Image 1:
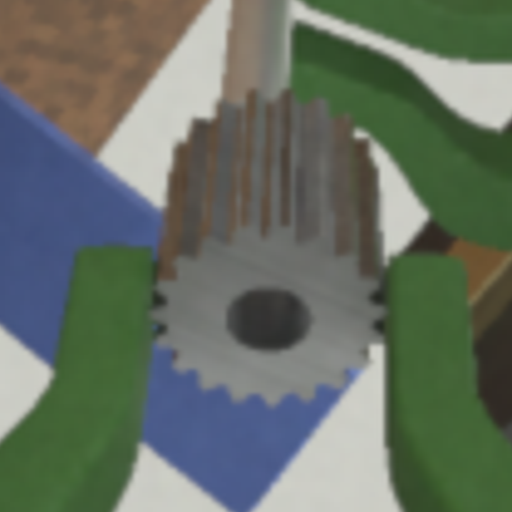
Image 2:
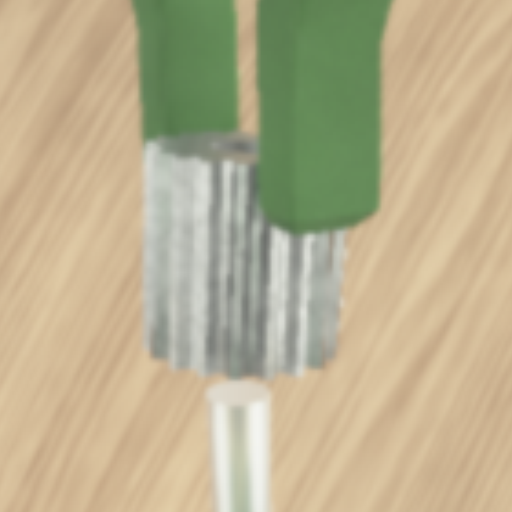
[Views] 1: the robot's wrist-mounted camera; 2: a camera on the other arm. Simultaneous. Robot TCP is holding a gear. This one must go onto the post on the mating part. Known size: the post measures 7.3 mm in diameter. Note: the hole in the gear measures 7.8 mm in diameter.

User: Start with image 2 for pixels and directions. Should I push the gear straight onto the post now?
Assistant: No. Swing the gear's rear end 4° left, pivoting on its leading end. Move the gear 2.7 mm to the far side. Then guide it straight on.

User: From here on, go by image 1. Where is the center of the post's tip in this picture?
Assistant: (251, 128)

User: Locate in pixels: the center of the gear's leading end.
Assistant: (273, 176)

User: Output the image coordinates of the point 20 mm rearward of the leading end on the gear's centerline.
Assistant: (269, 305)

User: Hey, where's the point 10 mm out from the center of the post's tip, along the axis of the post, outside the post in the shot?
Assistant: (246, 189)

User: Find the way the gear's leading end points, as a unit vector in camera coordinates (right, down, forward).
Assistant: [0.00, -0.62, 0.79]

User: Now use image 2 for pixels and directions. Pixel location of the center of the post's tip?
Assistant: (237, 392)

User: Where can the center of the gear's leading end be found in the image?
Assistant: (240, 344)

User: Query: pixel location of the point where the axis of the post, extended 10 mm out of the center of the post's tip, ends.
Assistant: (235, 310)

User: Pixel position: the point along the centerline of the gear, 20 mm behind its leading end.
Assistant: (247, 165)

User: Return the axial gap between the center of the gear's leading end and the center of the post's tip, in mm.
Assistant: 7.0 mm

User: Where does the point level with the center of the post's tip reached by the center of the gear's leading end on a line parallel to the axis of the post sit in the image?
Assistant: (242, 402)

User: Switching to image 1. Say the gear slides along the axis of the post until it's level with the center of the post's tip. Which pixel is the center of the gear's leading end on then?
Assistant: (276, 135)

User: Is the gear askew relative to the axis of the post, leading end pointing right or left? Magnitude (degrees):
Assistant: Left, 1°
